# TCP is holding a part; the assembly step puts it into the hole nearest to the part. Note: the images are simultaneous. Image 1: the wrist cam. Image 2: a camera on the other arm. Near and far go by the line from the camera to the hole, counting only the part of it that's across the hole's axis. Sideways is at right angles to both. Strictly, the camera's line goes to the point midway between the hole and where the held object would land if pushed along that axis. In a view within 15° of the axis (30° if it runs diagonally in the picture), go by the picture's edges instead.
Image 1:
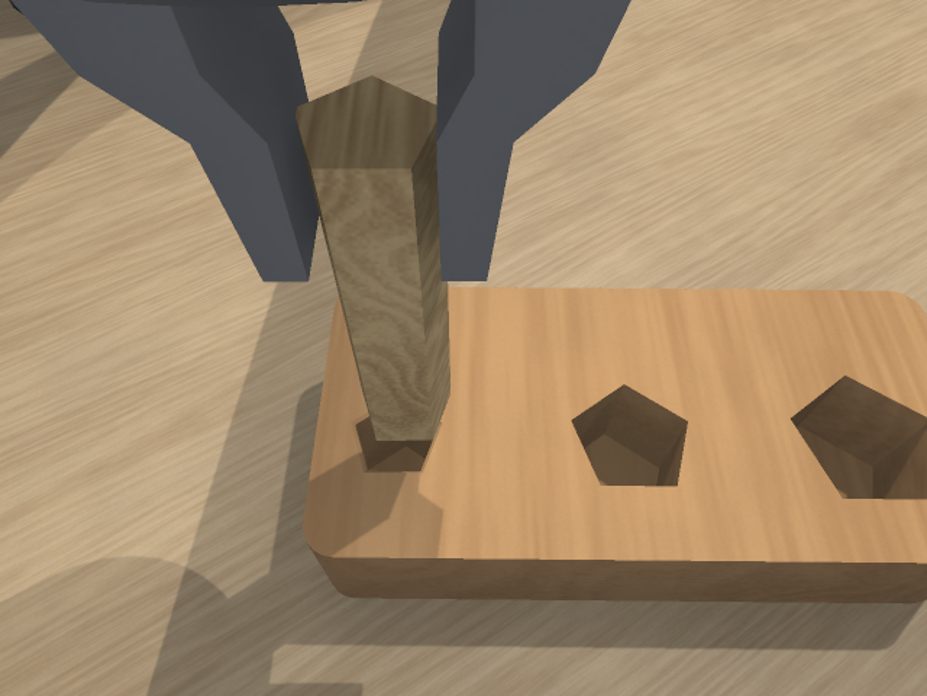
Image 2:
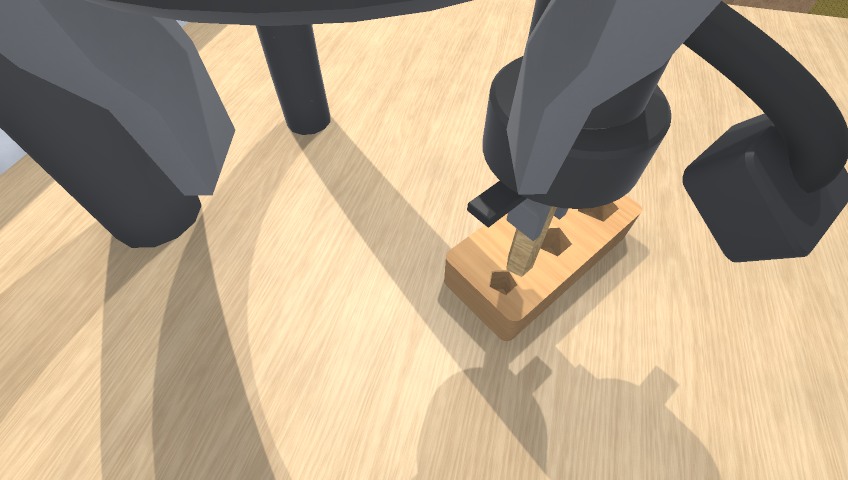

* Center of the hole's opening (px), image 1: (395, 435)
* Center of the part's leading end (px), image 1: (406, 406)
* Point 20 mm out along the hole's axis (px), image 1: (388, 393)
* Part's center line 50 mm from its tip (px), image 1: (381, 233)
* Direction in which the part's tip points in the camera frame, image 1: [0.00, 0.55, 0.83]
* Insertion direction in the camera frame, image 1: [0.00, 0.55, 0.83]
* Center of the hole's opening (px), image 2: (502, 281)
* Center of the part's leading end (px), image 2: (518, 265)
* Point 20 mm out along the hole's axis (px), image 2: (507, 266)
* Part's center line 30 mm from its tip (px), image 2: (527, 239)
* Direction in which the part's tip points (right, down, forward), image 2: [0.01, 0.59, 0.81]
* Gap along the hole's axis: 24.0 mm
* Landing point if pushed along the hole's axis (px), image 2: (512, 282)
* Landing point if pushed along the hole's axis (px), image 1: (413, 456)
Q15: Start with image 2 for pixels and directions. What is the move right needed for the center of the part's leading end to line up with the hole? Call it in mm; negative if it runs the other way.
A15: -6.6
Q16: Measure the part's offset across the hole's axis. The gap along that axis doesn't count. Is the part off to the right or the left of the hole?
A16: It's off to the right.
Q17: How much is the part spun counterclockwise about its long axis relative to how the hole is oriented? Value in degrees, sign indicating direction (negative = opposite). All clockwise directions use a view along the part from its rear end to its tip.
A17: 1
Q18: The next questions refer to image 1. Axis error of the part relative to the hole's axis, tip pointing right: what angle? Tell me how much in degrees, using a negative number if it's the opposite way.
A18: 0
